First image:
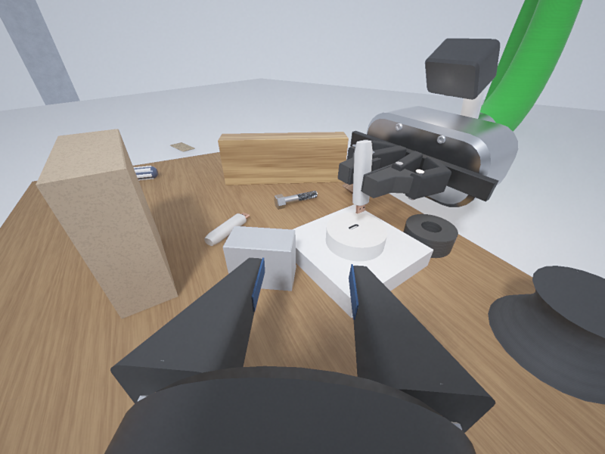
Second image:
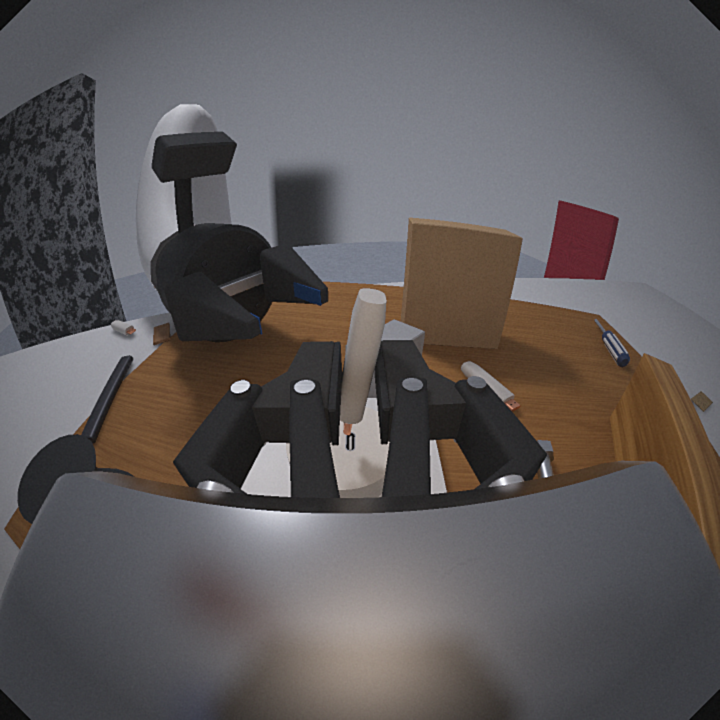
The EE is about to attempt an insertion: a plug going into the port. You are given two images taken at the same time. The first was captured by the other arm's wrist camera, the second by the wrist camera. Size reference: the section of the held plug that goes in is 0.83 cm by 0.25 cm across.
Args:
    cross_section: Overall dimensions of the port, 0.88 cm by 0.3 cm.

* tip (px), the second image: [347, 426]
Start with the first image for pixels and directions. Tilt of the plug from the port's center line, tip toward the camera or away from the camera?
toward
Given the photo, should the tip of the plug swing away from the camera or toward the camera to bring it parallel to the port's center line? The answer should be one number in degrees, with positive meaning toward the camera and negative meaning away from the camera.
-6
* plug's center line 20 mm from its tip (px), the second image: [355, 380]
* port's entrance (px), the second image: [350, 441]
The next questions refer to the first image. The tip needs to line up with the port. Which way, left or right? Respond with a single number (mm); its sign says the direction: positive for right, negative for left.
-3.0
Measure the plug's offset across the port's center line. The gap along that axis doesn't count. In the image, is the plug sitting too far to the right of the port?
Yes
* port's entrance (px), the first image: [353, 226]
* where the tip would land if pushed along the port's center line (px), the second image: [347, 448]
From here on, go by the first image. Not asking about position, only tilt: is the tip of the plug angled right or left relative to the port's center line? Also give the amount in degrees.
right, 5°
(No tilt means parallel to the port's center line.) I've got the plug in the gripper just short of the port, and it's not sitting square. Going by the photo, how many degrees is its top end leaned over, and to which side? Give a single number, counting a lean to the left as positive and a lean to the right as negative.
5°
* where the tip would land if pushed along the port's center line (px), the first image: [358, 225]
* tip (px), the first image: [360, 212]
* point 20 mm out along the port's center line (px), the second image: [350, 401]
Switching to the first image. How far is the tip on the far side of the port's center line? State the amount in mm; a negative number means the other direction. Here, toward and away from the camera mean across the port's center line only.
1.9
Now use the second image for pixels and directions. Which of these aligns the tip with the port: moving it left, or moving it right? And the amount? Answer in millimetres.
right, 1.2 mm
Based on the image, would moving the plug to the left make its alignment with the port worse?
Yes
